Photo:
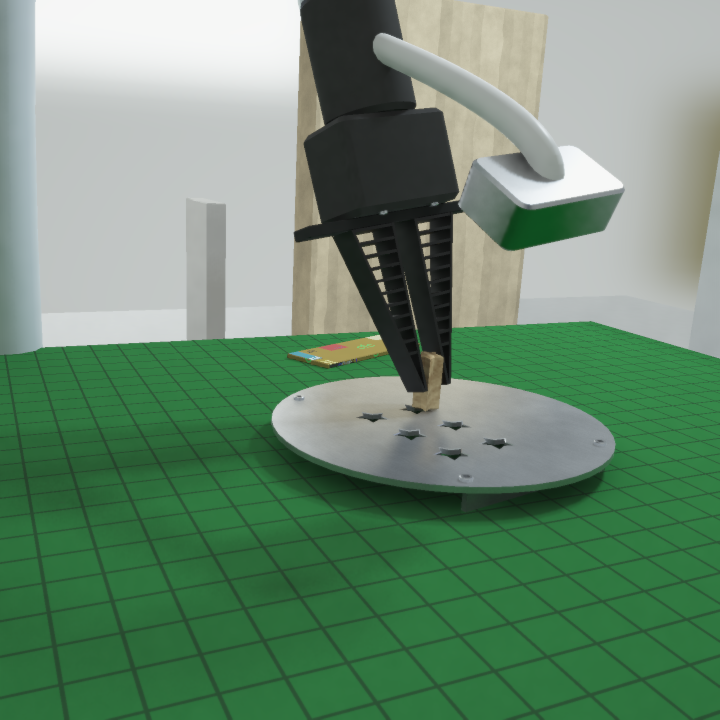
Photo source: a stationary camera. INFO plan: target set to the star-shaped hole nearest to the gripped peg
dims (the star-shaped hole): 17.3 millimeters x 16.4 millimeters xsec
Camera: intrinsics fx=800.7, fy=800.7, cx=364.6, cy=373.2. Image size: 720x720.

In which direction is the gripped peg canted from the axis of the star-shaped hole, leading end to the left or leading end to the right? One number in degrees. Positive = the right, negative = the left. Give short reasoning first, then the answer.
Leading end at (425, 407)
30 mm back along its center line: (429, 357)
If it were straight, that would be at (428, 356)
The difference has a component of 0.8 px to the right
At about 1.79 px/mm, that's 0.8 / 1.79 = 0.4 mm
Its upper end leans asin(0.4 / 30) = 1° that way, so its leading end points to the left
=> -1
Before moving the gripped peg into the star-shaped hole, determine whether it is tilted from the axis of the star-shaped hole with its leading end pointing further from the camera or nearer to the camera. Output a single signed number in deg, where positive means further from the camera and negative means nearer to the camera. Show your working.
If it were straight, the gripped peg would be seen about 73° from end-on
It's seen about 71° from end-on
Its upper end leans 73 - 71 = 2° nearer to the camera, so its leading end points further from the camera
=> 2
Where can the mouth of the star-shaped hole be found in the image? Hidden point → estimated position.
(415, 408)
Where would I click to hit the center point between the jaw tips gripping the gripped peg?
(429, 387)
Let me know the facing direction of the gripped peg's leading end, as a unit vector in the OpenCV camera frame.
[-0.06, 0.95, 0.29]
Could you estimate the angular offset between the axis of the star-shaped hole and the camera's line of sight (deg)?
73 degrees
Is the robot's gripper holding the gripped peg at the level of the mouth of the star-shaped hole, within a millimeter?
yes
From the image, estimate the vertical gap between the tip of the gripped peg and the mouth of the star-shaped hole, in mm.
0.4 mm
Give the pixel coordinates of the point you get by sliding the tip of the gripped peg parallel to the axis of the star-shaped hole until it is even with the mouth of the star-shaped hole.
(425, 408)
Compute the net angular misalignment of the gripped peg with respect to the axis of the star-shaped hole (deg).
2 degrees
